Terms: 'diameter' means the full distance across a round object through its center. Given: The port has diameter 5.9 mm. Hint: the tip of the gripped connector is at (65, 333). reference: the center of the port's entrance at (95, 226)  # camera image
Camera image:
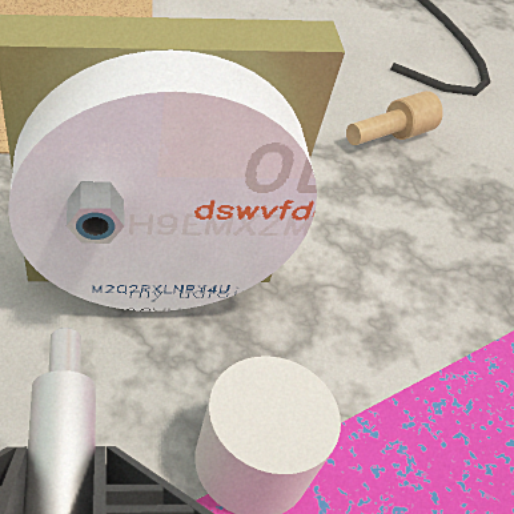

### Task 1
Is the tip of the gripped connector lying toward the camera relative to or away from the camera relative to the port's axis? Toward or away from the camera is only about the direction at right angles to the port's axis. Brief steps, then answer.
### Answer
Tip at (65, 333), port at (95, 226)
Gap along the axis ≈ 34.3 mm
Pushed straight in, it lands at (71, 198)
Its miss has a component of 27.0 px toward the camera
Scale that way ≈ 3.3 px/mm
Offset = 27.0 / 3.3 = 8.2 mm
=> Toward

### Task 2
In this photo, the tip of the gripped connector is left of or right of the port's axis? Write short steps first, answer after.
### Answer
Tip at (65, 333), port at (95, 226)
Gap along the axis ≈ 34.3 mm
Pushed straight in, it lands at (71, 198)
Its miss has a component of 24.8 px left
Scale that way ≈ 4.65 px/mm
Offset = 24.8 / 4.65 = 5.3 mm
=> Left

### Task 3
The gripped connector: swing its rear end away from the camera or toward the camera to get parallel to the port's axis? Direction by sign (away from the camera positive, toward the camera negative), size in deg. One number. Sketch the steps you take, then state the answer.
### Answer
If it were straight, the gripped connector would be seen about 56° from end-on
It's seen about 56° from end-on
Its rear end leans 56 - 56 = 0°
=> 0

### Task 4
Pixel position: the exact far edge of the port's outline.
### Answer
(95, 235)

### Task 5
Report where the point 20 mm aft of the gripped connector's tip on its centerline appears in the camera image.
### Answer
(62, 435)

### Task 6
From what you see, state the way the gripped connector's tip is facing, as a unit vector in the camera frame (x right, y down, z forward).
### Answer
[-0.03, -0.81, 0.58]

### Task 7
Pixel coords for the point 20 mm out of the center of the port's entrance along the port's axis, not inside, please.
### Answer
(94, 298)

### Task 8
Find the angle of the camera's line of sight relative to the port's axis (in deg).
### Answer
47

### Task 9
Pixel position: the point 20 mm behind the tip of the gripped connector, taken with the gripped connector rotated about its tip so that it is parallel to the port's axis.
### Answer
(61, 435)
